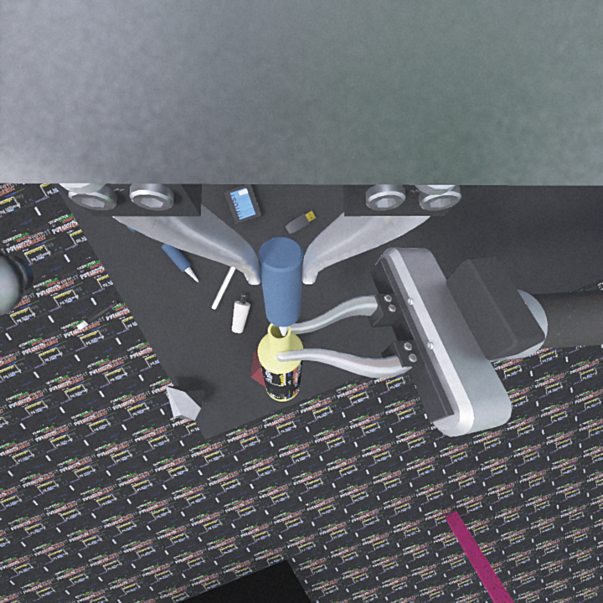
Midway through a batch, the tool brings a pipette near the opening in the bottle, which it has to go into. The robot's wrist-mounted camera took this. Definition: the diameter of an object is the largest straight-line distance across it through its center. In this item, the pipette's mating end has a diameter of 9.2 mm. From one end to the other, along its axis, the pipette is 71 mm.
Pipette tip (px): (283,334)
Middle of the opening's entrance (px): (279,330)
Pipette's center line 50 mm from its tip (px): (282,283)
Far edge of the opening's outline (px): (279,322)
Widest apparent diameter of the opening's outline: 18 px
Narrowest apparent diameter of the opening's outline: 16 px
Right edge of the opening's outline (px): (288,329)
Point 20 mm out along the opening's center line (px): (278,313)
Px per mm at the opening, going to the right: 1.8
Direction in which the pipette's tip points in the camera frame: [-0.03, 0.51, 0.86]
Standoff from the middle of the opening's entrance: 1.6 mm
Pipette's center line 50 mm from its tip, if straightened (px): (282,283)
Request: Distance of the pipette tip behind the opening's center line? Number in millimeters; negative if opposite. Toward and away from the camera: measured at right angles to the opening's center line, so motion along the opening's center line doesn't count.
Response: -3.3
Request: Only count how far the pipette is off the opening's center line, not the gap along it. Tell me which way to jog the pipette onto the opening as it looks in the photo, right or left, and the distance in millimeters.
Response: Left, 2.4 millimeters
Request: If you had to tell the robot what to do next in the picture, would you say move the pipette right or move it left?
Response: I'd say move it left.
